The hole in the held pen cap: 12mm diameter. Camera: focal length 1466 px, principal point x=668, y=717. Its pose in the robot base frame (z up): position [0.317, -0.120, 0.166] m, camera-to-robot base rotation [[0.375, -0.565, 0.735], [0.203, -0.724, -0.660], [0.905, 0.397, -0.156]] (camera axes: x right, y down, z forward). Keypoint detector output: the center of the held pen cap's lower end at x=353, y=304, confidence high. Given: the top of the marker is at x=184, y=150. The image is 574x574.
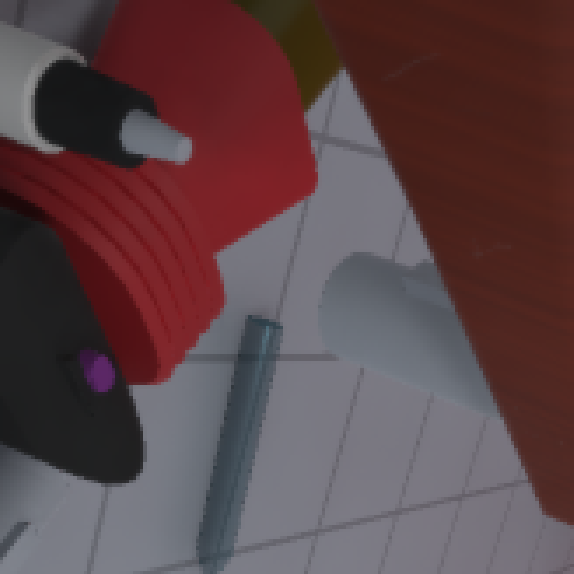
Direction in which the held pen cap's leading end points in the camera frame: [-0.85, -0.39, 0.35]
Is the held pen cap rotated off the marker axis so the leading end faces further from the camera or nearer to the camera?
Further
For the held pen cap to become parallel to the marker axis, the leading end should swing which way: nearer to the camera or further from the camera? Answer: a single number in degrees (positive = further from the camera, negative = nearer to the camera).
-12
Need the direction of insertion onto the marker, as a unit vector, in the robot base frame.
[0.00, 0.00, -1.00]
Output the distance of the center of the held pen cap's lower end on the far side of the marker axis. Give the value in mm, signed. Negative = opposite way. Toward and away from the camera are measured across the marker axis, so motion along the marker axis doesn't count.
4.1
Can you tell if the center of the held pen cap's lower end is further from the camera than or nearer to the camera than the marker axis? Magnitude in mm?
4.1 mm further
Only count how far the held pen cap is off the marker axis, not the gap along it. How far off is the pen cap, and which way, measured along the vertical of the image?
10.4 mm toward the bottom
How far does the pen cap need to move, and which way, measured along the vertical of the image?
10.4 mm toward the top
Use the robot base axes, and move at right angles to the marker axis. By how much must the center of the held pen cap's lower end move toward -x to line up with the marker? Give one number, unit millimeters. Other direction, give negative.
-1.6
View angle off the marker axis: 57 degrees
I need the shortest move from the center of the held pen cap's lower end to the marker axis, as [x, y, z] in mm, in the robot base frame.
[1.6, 11.1, 0.0]
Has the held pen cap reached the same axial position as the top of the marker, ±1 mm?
No
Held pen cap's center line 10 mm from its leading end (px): x=413, y=327
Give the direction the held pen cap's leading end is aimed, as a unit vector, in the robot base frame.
[0.16, -0.12, -0.98]
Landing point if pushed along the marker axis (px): x=178, y=233
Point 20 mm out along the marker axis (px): x=316, y=202
